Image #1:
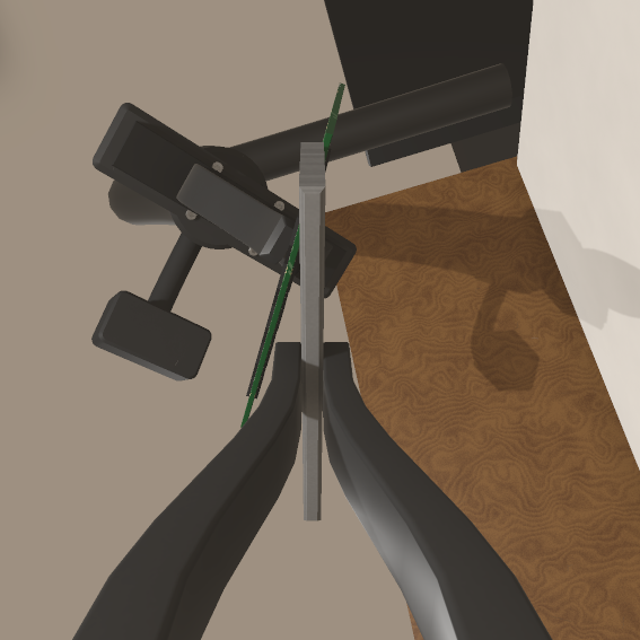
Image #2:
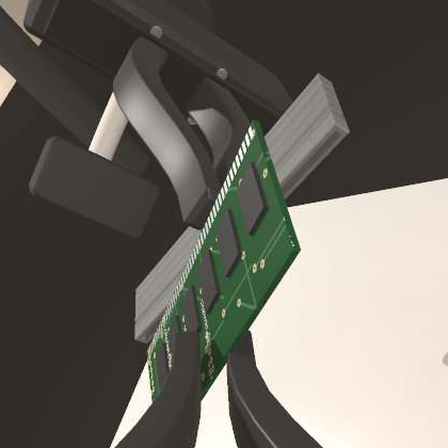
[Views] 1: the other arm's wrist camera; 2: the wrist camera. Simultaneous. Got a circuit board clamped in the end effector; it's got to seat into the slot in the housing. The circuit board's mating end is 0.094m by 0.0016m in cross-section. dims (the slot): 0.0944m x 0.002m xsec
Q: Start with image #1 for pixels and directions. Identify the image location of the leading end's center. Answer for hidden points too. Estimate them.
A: [278, 307]
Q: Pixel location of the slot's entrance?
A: [312, 328]
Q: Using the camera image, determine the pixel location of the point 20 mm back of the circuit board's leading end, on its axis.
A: [289, 268]
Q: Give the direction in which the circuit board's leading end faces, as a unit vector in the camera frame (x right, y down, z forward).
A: [-0.11, 0.60, -0.79]
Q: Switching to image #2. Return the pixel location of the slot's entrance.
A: [224, 254]
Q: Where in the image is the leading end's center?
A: [191, 260]
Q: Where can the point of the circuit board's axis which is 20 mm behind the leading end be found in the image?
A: [201, 317]
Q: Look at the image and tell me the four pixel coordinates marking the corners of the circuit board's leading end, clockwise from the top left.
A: [248, 128], [254, 129], [152, 347], [148, 347]
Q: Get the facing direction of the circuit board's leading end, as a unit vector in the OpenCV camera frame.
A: [-0.16, -0.81, 0.57]
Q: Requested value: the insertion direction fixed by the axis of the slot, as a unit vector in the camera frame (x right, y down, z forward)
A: [-0.07, -0.78, 0.62]
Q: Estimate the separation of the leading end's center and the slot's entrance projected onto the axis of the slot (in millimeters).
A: 3.4
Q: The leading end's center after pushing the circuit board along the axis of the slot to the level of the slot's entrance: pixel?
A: [190, 251]
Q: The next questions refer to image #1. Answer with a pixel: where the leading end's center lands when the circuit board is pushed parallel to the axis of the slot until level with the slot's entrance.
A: [277, 315]
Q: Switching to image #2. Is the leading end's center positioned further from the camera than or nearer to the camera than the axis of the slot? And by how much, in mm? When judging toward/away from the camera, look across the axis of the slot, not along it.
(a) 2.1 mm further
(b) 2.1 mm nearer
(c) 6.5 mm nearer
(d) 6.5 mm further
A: b
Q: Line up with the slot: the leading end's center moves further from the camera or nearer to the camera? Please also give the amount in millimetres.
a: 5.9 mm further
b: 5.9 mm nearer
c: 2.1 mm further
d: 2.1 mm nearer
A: c
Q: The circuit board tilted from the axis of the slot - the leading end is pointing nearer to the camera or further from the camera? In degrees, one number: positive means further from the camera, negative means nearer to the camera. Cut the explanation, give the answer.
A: -4
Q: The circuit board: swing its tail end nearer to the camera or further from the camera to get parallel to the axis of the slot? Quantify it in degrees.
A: 4° nearer
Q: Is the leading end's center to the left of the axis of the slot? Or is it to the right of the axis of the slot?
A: left
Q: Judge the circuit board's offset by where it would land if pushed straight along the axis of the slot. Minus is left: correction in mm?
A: 9.5 mm
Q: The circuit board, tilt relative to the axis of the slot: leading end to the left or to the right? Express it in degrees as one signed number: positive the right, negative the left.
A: -5
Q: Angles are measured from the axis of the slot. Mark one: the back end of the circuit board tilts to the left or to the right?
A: right
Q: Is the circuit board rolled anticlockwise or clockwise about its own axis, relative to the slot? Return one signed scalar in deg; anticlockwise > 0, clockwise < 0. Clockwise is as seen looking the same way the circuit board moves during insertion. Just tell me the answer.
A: 15
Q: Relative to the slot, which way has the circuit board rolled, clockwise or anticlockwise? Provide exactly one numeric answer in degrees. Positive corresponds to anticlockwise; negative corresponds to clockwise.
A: 15
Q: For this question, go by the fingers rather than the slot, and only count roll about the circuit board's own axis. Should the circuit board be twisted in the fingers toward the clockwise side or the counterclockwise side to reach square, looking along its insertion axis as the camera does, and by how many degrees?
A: the counterclockwise side, 21 degrees
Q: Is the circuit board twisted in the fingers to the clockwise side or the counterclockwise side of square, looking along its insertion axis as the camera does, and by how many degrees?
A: the clockwise side, 21 degrees
